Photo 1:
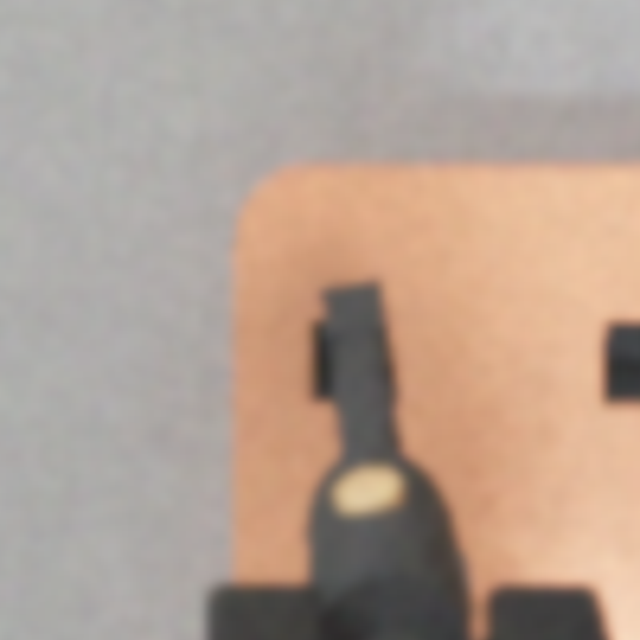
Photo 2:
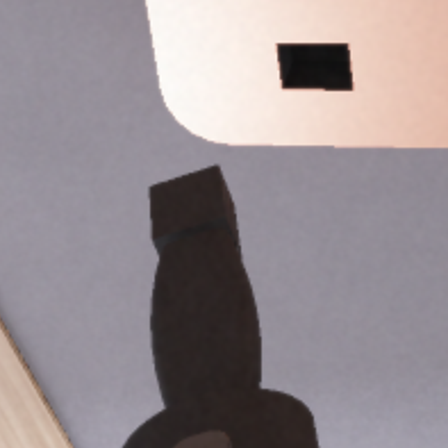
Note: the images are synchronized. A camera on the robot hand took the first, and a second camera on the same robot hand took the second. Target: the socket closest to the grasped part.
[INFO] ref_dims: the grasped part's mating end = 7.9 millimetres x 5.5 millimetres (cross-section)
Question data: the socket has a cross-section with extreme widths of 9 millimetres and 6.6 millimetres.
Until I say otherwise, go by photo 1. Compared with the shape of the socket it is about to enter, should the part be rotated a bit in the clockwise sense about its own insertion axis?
Yes
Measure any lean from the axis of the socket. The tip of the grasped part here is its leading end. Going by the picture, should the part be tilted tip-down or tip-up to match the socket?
tip-down
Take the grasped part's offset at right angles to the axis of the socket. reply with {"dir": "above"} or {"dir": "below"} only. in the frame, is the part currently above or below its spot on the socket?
{"dir": "above"}
